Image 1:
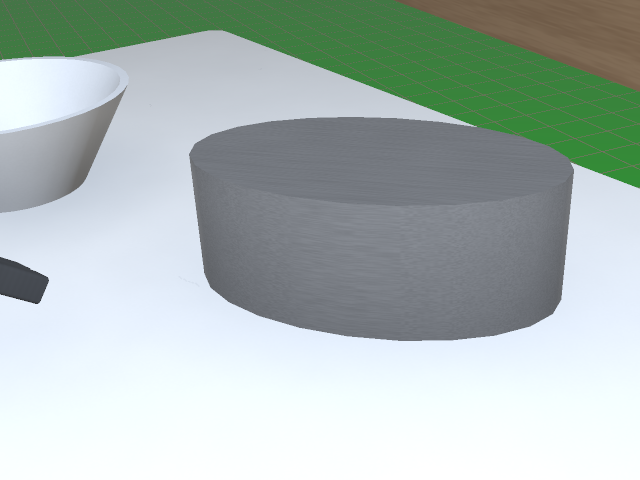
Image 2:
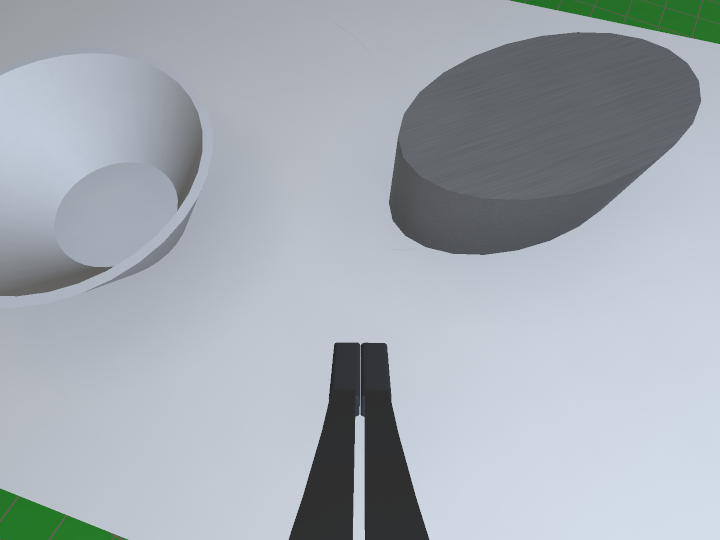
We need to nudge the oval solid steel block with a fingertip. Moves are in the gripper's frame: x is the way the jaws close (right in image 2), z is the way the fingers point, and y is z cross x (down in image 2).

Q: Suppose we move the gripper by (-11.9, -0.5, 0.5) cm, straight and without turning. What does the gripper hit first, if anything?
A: Nothing

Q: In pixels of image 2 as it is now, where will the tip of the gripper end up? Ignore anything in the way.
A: (18, 326)
